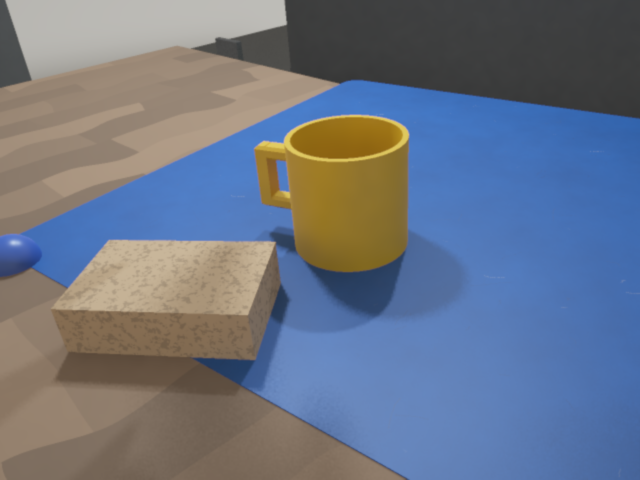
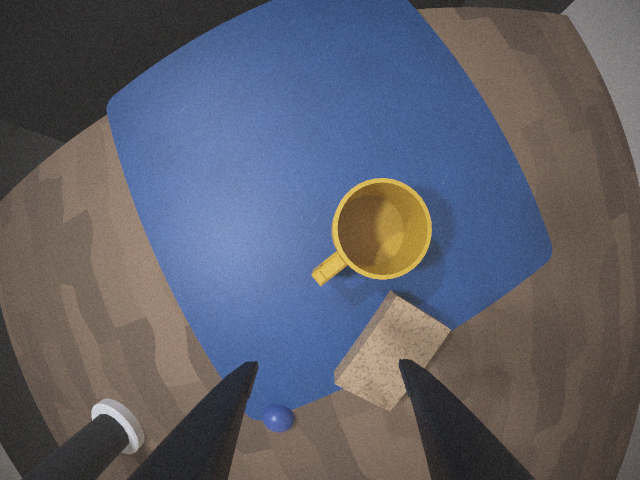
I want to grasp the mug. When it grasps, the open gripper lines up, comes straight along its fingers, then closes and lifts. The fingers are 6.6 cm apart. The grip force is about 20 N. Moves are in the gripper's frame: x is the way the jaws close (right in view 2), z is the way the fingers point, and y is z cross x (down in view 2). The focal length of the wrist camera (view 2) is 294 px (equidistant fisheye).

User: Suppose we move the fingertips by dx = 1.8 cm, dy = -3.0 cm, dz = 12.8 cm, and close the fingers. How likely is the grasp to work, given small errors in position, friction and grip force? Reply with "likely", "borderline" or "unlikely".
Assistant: likely
